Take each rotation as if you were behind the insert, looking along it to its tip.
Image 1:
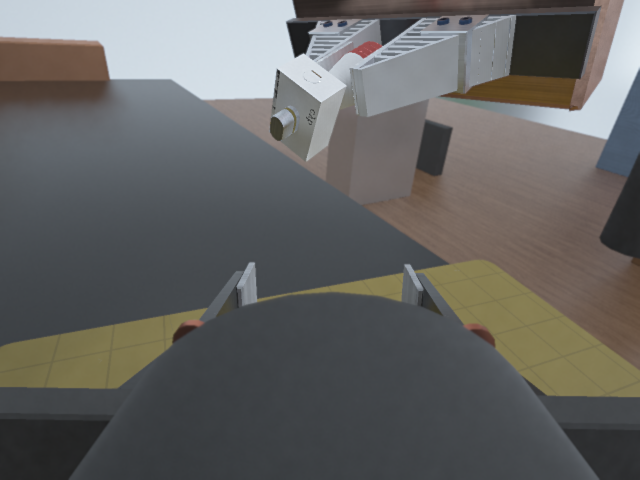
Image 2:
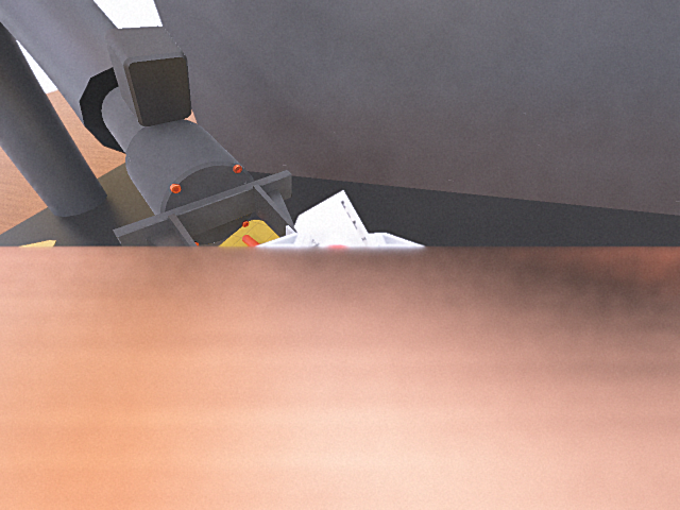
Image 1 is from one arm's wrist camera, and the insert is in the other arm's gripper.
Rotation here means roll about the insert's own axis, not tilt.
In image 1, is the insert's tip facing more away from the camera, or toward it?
toward
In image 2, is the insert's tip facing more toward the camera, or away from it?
away
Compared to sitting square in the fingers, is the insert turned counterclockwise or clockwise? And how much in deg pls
30° counterclockwise
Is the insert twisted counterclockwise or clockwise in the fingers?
counterclockwise
